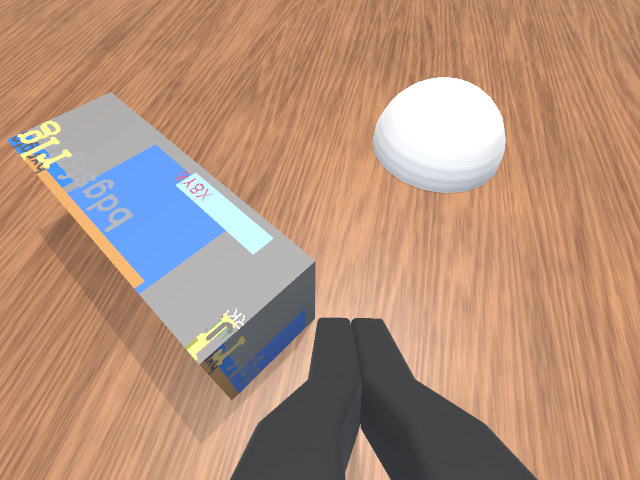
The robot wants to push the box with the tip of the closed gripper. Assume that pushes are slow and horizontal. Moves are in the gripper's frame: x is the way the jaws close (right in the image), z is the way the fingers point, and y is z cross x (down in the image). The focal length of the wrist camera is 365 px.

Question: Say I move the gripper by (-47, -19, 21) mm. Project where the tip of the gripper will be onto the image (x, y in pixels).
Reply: (206, 254)

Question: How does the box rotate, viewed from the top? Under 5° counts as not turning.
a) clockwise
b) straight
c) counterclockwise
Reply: b
